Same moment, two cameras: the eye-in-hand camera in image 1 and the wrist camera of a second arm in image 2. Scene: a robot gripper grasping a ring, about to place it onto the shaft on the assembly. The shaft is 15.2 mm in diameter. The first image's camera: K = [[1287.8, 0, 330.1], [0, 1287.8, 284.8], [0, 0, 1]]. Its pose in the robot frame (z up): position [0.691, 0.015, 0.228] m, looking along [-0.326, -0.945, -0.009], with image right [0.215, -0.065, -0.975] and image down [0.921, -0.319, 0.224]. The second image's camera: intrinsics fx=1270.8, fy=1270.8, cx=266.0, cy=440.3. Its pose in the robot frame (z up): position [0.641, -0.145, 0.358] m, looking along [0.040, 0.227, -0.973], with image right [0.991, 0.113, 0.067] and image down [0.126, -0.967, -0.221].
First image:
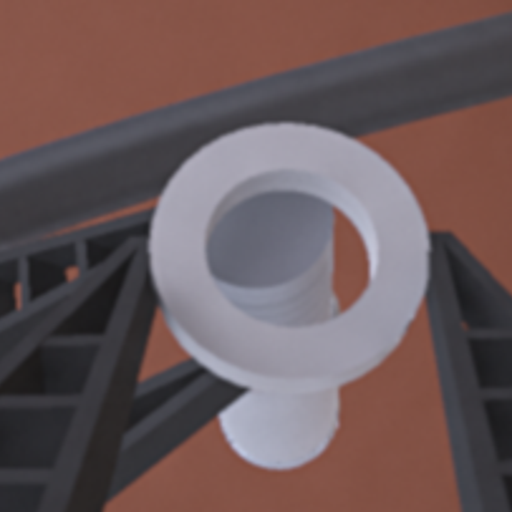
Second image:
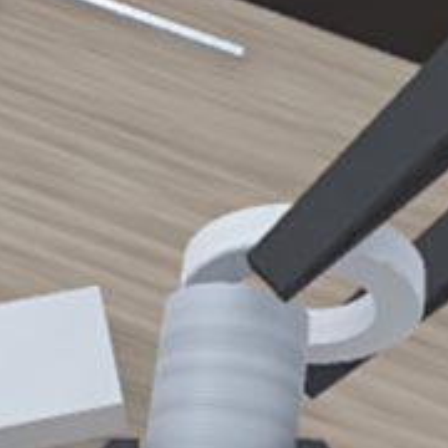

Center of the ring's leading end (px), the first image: (287, 265)
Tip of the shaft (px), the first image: (256, 216)
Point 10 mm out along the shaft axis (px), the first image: (251, 173)
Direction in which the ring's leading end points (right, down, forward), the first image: [-0.11, 0.38, 0.92]
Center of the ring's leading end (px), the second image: (301, 308)
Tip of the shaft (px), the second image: (237, 314)
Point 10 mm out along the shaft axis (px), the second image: (248, 227)
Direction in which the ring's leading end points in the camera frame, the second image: [-0.07, 0.91, -0.40]
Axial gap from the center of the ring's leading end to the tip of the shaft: 2.4 mm
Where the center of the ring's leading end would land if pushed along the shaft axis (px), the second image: (298, 329)
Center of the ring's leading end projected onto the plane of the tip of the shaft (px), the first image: (288, 273)

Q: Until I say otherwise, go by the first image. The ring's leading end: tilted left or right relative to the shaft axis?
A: Left

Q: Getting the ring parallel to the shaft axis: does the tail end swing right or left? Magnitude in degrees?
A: 6° left

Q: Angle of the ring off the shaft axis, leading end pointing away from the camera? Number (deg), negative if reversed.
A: -2

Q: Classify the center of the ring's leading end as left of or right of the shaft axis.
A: Right

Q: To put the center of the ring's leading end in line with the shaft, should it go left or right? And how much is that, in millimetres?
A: 2.6 mm left

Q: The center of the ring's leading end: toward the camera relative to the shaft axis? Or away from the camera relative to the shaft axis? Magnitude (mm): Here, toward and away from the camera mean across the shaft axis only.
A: 6.3 mm toward

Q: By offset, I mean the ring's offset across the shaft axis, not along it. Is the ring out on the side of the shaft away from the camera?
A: No
